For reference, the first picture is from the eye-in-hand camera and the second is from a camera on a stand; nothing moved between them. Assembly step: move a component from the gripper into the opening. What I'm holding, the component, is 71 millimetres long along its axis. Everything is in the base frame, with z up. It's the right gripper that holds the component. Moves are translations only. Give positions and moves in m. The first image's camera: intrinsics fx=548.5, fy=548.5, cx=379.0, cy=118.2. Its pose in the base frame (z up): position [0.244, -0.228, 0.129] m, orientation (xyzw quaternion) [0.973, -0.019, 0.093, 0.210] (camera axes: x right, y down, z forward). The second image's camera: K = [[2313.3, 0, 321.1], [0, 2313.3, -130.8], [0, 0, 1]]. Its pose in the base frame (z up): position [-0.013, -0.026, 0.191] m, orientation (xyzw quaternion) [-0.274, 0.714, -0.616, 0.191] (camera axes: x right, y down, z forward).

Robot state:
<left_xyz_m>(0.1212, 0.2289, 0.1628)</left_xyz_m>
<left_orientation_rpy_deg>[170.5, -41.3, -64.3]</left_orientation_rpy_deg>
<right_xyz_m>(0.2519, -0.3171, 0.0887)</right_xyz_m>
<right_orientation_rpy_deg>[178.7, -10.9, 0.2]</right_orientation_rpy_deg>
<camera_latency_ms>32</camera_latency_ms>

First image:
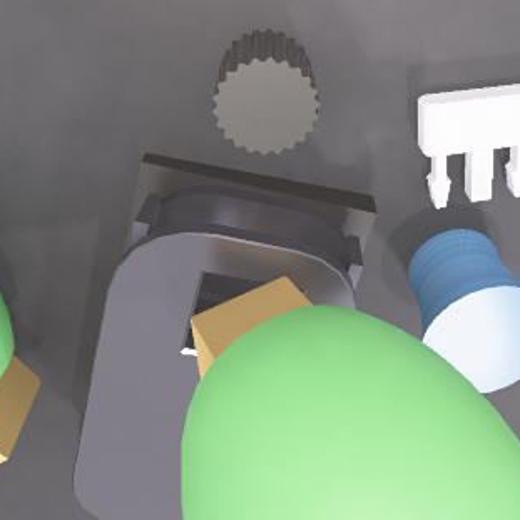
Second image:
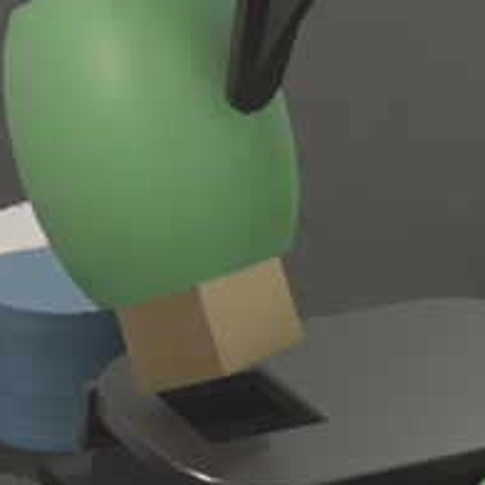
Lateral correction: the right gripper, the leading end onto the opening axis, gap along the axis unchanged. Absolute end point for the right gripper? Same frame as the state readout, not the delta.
(0.2508, -0.3202, 0.0887)
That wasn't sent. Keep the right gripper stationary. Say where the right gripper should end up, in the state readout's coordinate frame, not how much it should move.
(0.2519, -0.3171, 0.0887)
